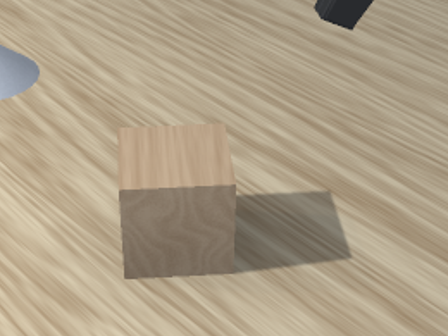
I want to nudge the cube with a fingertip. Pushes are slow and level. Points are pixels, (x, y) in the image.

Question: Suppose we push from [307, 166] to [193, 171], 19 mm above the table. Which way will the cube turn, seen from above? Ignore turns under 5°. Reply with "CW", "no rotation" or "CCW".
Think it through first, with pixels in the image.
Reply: In the image, it goes mostly left.
The center of mass is at [175, 200].
The push's line passes above the center of mass.
Pushing left, above the center of mass, turns it counterclockwise.
Answer: CCW
